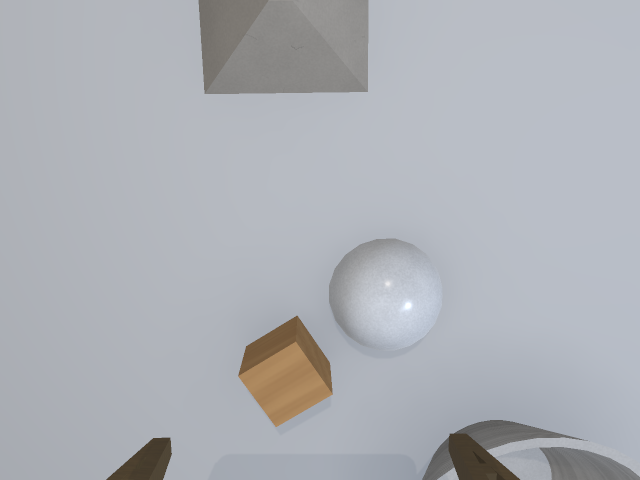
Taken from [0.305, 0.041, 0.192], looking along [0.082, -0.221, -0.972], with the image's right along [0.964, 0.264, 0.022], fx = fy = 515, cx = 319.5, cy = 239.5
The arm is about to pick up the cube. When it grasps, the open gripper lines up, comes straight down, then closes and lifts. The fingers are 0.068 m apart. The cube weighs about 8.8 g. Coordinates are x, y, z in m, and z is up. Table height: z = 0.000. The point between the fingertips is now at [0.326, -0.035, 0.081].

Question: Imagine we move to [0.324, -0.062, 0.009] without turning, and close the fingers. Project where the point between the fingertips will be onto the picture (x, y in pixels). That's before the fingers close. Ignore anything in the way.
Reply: [287, 389]

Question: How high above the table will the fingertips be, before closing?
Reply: 0.009 m

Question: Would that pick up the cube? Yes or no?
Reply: No
